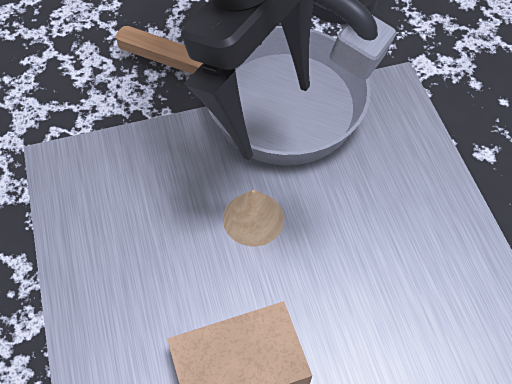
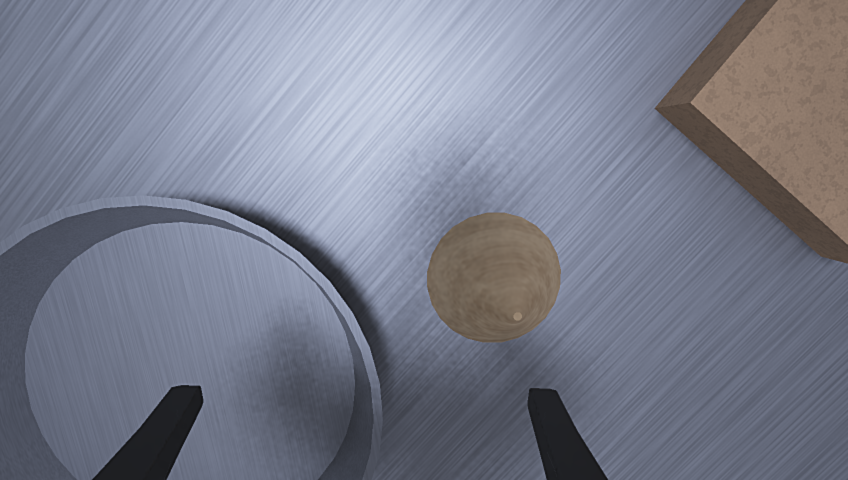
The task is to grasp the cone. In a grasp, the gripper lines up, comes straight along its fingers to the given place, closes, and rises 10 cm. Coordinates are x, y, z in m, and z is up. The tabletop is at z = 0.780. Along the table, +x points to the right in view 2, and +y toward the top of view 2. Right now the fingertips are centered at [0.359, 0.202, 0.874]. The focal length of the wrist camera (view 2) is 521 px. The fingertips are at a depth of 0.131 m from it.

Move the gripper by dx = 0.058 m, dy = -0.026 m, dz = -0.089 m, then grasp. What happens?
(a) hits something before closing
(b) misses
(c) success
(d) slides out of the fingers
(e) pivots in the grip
b

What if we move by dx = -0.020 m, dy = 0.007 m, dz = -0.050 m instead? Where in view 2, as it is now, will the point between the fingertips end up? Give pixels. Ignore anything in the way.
[321, 308]

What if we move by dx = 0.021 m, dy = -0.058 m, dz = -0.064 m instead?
[436, 454]

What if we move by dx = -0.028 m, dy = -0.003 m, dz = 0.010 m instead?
[242, 428]

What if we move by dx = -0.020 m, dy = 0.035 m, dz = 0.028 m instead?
[245, 288]
